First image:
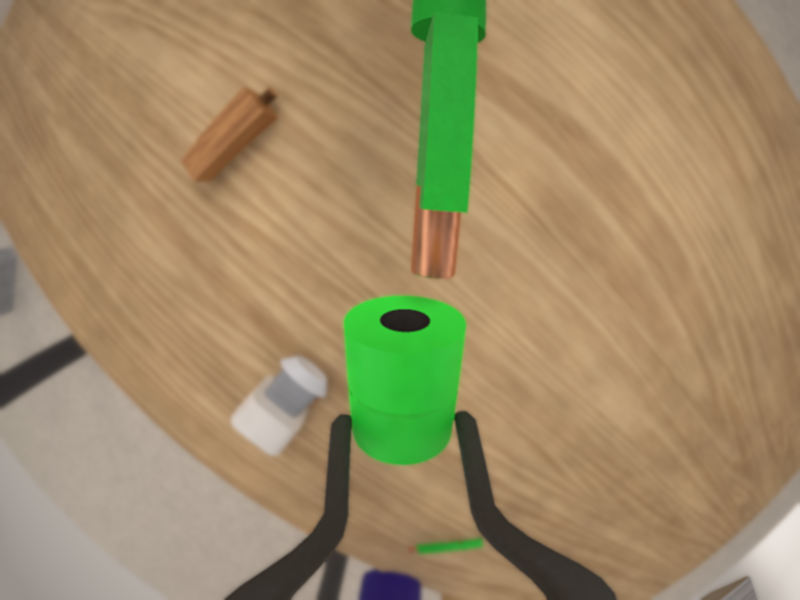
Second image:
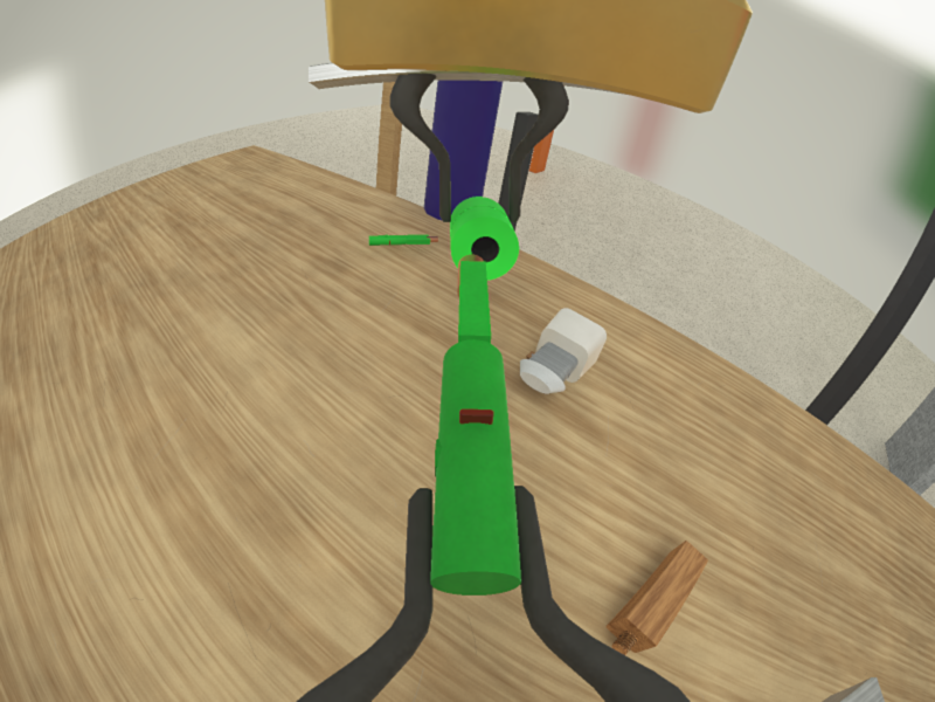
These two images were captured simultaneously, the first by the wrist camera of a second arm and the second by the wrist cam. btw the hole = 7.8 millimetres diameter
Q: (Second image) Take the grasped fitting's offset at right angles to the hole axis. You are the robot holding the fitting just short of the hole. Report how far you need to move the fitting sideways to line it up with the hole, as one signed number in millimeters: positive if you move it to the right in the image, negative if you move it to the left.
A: +4.4 mm

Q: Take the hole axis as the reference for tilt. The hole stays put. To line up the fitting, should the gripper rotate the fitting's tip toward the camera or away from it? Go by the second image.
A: Rotate the tip 5° away from the camera.

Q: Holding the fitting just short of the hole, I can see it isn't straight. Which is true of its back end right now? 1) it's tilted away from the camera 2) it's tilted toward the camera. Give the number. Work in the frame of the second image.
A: 1

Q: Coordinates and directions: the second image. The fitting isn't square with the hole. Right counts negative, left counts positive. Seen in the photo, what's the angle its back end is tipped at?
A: 4°

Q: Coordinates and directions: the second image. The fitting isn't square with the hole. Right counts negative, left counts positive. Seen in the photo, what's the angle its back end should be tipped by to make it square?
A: -4°

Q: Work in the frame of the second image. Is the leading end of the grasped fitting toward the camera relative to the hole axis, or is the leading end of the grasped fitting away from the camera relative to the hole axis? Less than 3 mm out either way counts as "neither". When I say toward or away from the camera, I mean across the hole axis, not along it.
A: neither

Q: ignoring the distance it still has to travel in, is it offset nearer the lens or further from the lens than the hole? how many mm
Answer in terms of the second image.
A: further from the lens, 0.8 mm
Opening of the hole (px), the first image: [405, 319]
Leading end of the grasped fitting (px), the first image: [432, 273]
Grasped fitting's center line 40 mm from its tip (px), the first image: [449, 16]
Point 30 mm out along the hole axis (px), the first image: [409, 112]
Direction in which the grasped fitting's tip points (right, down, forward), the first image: [-0.06, 0.95, 0.31]
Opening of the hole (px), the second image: [485, 249]
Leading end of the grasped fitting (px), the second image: [471, 265]
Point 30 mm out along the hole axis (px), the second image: [498, 302]
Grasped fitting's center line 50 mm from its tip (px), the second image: [473, 416]
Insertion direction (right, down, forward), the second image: [-0.05, -0.57, 0.82]
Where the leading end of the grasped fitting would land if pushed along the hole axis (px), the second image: [469, 255]
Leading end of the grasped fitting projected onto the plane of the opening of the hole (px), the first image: [430, 314]

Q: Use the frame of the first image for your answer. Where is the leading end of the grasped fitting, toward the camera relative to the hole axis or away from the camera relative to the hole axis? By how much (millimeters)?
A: Away, 2.2 mm

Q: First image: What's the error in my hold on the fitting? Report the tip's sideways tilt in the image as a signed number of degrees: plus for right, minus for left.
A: -2°
